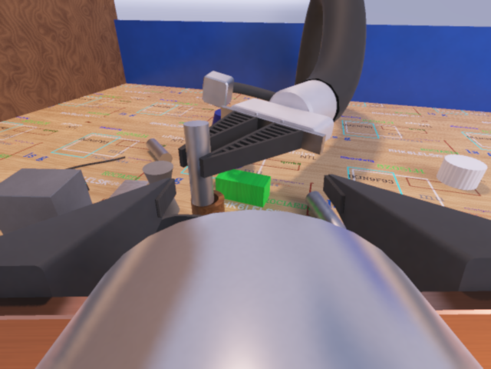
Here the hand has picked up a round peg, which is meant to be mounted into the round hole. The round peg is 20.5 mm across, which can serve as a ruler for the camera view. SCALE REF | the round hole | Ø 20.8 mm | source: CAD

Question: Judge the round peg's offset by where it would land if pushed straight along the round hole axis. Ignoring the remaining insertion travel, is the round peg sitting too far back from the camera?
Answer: No.
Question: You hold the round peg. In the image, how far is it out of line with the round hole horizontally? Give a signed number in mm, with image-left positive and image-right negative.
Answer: +4.5 mm
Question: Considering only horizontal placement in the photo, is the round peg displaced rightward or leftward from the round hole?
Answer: It's displaced leftward.
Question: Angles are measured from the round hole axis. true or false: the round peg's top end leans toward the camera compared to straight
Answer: false
